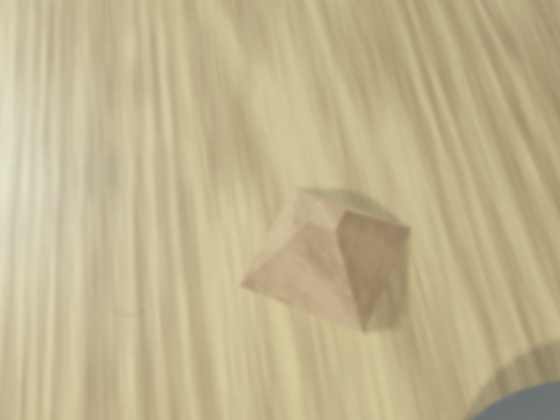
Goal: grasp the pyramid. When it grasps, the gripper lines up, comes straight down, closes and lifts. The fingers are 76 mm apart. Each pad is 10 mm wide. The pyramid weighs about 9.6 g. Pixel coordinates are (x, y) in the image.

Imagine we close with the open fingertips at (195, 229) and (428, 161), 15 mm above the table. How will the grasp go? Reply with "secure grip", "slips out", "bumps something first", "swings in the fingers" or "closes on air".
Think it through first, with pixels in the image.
Way in: clear.
The fingers overlap it by 4 mm from their tips.
They meet a corner or a slope.
That's too steep for friction to hold.
Answer: slips out
